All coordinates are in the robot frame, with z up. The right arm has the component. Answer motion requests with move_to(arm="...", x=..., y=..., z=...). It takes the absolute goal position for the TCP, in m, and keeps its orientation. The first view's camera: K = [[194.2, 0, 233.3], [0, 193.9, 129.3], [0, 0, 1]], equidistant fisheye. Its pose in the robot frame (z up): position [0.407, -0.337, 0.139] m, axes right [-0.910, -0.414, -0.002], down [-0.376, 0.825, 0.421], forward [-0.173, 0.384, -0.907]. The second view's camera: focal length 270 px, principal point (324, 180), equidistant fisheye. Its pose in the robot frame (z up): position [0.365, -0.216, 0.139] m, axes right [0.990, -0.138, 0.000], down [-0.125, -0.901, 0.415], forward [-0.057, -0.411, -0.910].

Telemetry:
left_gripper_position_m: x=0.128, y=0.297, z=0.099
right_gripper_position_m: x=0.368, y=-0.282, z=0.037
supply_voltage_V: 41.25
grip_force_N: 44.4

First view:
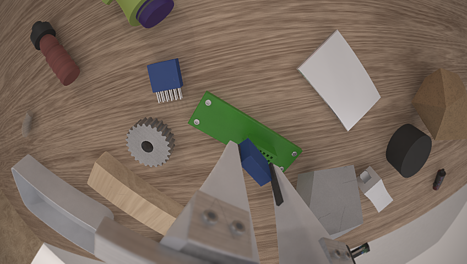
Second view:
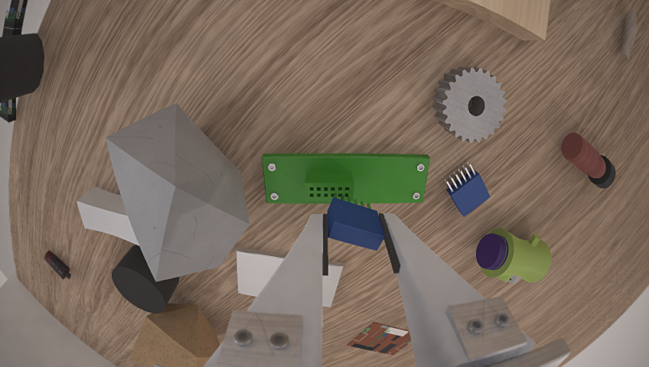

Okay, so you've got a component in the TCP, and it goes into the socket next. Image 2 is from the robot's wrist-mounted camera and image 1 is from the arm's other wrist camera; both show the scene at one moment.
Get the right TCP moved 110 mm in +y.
move_to(arm="right", x=0.368, y=-0.172, z=0.037)
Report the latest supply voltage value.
41.25 V
